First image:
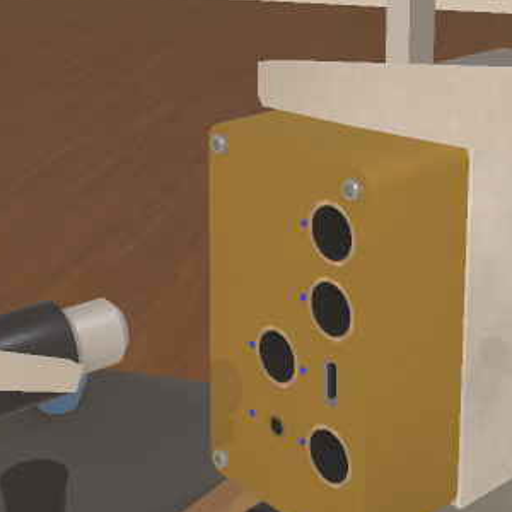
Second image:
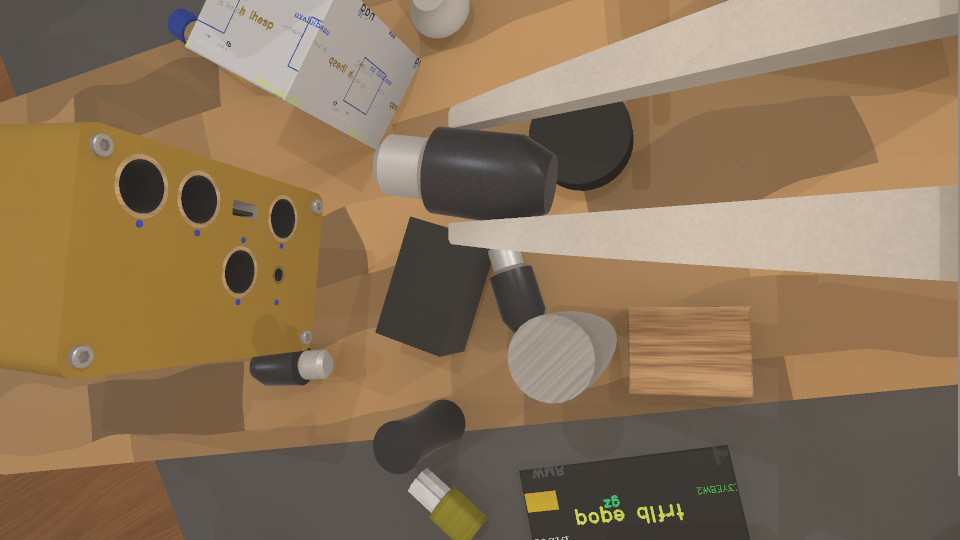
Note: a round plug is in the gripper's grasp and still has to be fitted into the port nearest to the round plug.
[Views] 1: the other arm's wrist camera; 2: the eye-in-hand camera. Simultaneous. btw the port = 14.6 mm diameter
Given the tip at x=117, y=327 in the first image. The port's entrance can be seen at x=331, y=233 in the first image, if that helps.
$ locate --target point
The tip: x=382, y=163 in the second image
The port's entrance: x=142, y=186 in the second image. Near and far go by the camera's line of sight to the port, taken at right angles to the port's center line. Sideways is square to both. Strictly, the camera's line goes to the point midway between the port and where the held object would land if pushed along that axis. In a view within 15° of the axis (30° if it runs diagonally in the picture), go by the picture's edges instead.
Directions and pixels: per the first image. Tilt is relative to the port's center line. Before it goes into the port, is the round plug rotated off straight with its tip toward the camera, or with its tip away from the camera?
It's rotated with its tip toward the camera.
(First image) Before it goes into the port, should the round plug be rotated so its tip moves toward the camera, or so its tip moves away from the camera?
It should be rotated so its tip moves away from the camera.
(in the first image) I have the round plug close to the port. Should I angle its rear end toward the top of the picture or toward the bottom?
Bottom
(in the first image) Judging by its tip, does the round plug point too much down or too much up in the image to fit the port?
down
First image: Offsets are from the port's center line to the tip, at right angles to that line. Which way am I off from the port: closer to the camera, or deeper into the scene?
Closer to the camera.
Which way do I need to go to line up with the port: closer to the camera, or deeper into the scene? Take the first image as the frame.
Deeper into the scene.
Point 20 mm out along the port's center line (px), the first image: x=273, y=252
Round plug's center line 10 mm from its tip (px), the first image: x=74, y=341
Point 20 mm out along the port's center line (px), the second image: x=202, y=187
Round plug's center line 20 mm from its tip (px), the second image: x=462, y=173
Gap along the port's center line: 70.4 mm
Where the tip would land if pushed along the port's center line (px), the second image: x=149, y=163
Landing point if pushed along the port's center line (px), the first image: x=350, y=246
